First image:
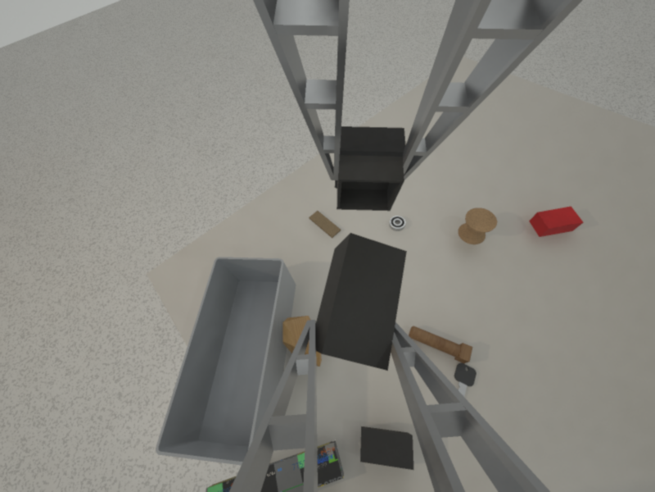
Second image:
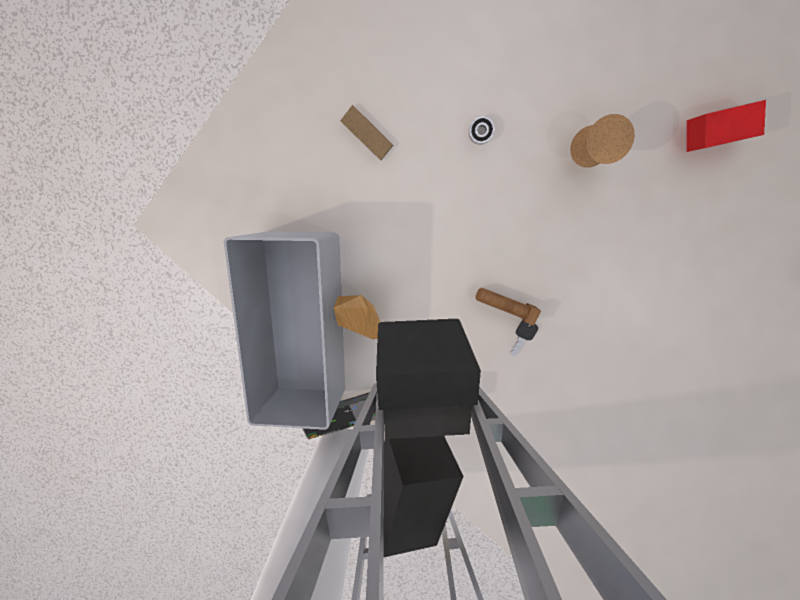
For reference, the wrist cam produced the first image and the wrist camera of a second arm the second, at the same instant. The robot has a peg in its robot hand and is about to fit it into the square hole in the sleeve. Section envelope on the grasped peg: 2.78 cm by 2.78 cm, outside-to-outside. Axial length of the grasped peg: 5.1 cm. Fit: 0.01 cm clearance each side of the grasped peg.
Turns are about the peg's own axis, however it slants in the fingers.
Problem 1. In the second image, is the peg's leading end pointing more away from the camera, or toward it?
Toward
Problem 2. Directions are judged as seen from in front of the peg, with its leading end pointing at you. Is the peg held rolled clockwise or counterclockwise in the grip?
Counterclockwise
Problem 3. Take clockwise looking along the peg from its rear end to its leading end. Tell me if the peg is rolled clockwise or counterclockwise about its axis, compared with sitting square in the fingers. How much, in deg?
14 degrees clockwise
